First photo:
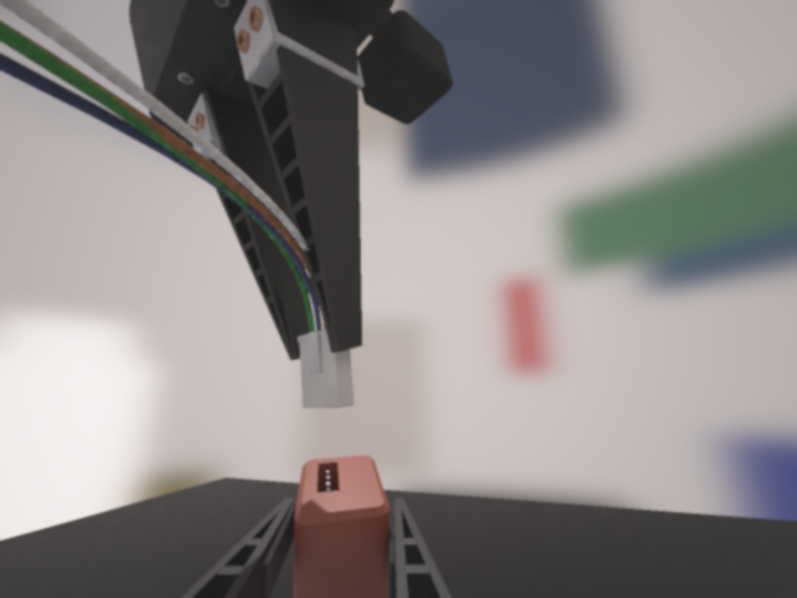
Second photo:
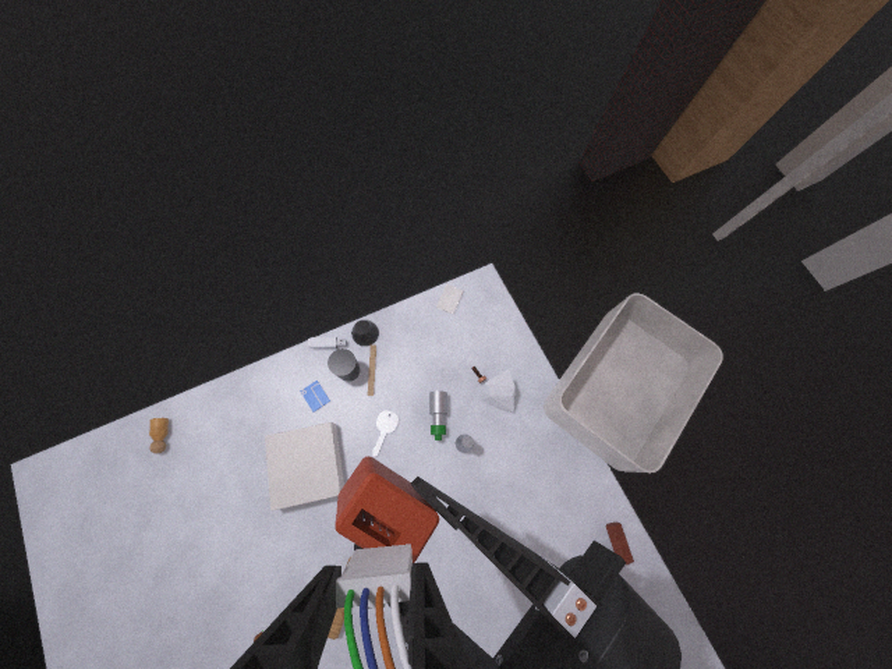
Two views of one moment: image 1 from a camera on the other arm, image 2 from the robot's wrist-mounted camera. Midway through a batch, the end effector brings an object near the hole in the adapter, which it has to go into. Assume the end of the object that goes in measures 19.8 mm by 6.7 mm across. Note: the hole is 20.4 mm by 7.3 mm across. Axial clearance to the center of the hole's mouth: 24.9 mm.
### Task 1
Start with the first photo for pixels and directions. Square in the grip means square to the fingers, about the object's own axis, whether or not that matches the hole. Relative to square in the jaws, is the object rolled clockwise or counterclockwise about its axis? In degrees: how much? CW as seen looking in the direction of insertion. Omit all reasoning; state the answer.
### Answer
counterclockwise, 4°
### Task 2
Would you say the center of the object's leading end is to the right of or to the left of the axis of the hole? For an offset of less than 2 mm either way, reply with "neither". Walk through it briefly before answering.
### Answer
Leading end at (327, 406), hole at (328, 475)
Gap along the axis ≈ 24.9 mm
Pushed straight in, it lands at (327, 477)
Its miss has a component of 0.9 px left
Scale that way ≈ 2.93 px/mm
Offset = 0.9 / 2.93 = 0.3 mm
Answer: neither
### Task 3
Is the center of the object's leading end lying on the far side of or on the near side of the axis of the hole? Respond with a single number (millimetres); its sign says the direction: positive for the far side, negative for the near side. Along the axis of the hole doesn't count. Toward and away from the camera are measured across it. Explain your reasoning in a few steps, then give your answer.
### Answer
The first photo: leading end at (327, 406), hole at (328, 475)
The second photo: leading end at (384, 556), hole at (376, 528)
Let g be the gap along the axis, d the offset away from the first photo's camera, and s the offset to the right in the first photo
s ≈ -0.3 mm
In the first photo it looks 21.7 mm out along the axis: 0.89 g + 0.45 d = 21.7
In the second photo it looks 9.4 mm out along the axis: 0.34 g - 0.7 d - 0.63 s = 9.4
Solving: g = 24.9 mm, d = -1.1 mm
Answer: -1.1
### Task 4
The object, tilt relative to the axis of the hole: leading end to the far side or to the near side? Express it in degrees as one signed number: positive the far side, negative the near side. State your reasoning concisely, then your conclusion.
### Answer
If it were straight, the object would be seen about 74° from end-on
It's seen about 86° from end-on
Its tail end leans 86 - 74 = 12° to the far side, so its leading end points to the near side
Answer: -12
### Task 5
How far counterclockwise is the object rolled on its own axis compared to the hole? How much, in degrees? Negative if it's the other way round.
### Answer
+39
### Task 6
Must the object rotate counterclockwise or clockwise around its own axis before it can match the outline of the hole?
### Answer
clockwise
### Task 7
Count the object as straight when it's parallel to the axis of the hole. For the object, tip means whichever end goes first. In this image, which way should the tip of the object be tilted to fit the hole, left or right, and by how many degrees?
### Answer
Left, 4 degrees
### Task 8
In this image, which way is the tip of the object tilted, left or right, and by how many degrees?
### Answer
Right, 4 degrees
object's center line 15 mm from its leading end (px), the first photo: (325, 363)
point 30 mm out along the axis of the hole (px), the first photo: (328, 391)
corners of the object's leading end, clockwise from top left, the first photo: (302, 408), (317, 405), (354, 404), (338, 407)
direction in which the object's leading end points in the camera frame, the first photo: [0.10, 0.98, -0.17]
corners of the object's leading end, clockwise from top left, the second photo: (355, 549), (411, 543), (412, 563), (356, 569)
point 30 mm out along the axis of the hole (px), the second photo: (383, 560)
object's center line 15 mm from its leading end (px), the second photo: (378, 574)
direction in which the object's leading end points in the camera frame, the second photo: [-0.04, 0.17, 0.98]
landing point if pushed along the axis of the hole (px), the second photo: (378, 531)
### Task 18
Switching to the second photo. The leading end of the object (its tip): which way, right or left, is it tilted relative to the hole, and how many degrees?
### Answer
Right, 11°
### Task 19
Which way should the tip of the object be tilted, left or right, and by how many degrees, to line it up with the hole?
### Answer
Left, 11 degrees
